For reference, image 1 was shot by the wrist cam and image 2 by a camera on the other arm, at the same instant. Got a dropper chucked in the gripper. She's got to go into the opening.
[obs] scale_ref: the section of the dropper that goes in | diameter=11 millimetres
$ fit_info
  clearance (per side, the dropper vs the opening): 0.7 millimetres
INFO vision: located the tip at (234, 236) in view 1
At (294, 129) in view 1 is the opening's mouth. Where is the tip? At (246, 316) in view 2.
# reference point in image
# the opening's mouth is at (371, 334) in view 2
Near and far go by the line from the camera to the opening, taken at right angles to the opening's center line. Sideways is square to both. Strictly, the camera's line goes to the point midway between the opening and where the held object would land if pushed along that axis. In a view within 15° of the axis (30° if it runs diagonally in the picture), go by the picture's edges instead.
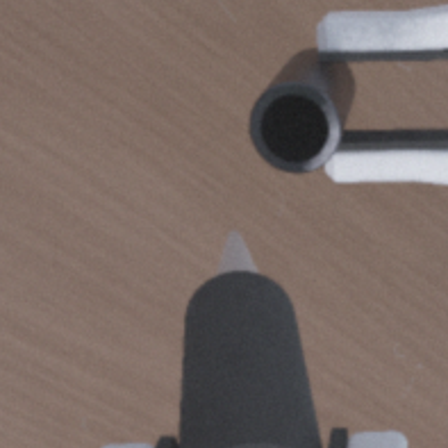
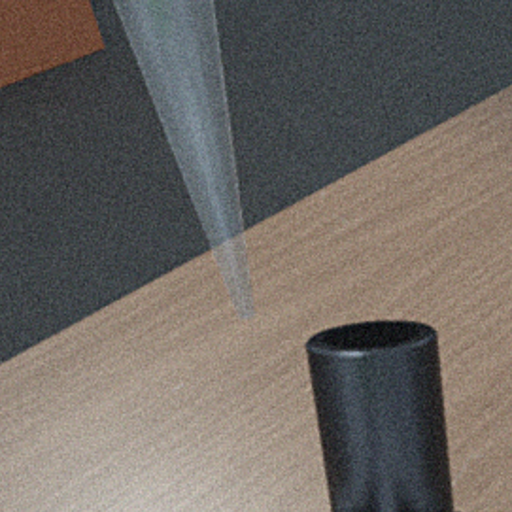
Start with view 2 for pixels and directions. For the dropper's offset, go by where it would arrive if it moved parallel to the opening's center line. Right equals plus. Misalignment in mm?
-15.5 mm

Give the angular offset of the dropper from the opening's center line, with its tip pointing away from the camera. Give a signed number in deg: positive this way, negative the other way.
10.3

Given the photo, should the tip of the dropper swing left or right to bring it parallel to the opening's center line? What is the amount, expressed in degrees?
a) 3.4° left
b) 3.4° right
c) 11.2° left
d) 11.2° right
a

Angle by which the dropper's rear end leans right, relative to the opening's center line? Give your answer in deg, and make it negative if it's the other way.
-3.4

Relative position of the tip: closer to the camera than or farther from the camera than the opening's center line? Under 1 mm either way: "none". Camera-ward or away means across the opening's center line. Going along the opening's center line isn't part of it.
farther

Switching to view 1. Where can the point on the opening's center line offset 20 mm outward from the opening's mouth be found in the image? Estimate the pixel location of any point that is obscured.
(280, 155)

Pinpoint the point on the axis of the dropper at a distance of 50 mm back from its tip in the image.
(242, 343)

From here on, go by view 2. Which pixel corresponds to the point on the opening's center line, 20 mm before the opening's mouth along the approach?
(351, 168)

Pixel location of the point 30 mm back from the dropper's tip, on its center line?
(187, 86)

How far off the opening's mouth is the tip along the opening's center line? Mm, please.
0.4 mm

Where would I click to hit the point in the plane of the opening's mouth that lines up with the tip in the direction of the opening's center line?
(247, 318)

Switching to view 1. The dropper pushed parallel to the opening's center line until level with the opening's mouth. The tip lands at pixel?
(234, 235)
